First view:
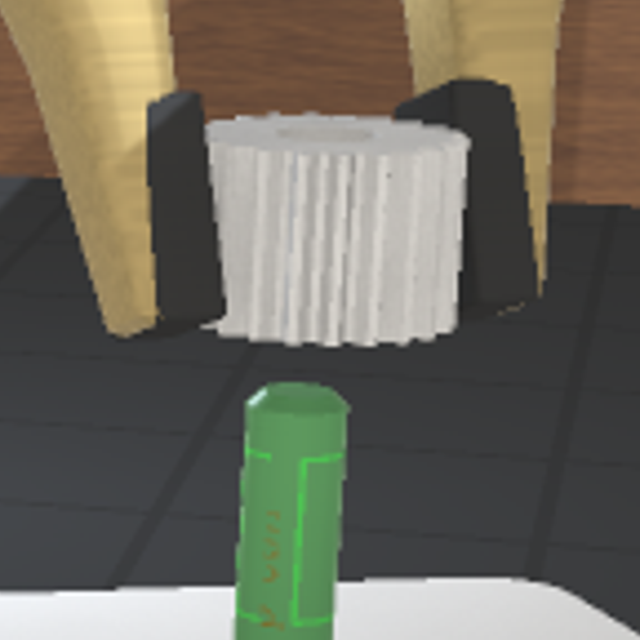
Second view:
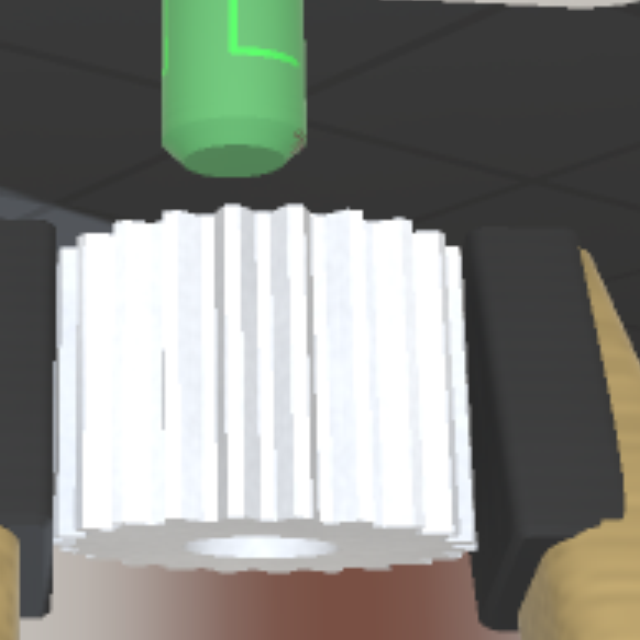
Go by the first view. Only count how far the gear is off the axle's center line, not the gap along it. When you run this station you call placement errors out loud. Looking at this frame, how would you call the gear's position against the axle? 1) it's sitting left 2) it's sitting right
2
